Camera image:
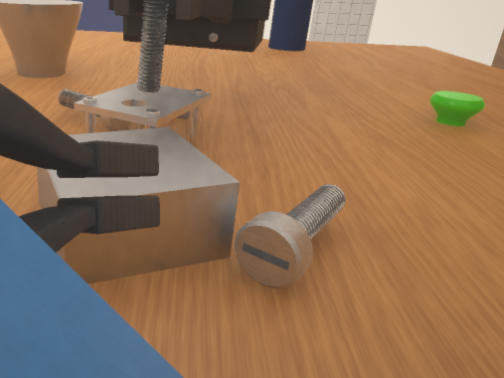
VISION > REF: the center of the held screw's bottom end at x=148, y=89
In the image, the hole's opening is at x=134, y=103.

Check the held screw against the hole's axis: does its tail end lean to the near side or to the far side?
near side
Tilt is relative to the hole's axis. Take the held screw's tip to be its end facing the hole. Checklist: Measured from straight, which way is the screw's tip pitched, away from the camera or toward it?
The tip is pitched 10° away from the camera.
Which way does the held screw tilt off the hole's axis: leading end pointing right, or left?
left
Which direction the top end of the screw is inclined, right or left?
It is inclined to the right.
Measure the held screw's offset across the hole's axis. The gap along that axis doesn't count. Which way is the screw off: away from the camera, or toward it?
away
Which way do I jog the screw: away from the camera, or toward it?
toward
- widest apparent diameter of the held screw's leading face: 22 px
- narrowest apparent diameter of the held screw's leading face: 9 px
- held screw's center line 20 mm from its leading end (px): x=151, y=51
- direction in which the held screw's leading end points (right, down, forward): [-0.07, 0.84, 0.54]
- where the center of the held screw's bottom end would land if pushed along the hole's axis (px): x=148, y=97
